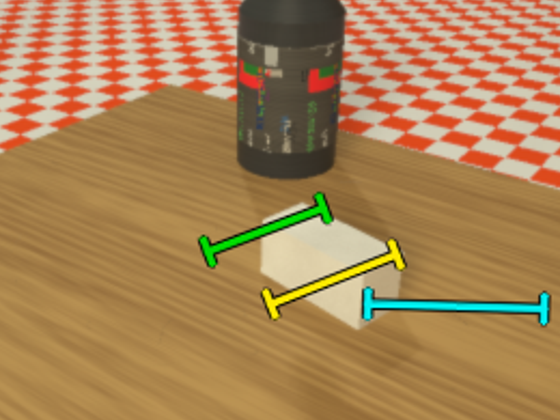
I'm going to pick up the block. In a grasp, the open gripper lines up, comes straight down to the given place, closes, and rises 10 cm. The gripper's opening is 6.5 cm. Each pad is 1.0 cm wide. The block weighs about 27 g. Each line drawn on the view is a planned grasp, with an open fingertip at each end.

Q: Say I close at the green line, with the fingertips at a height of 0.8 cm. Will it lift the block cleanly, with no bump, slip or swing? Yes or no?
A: No
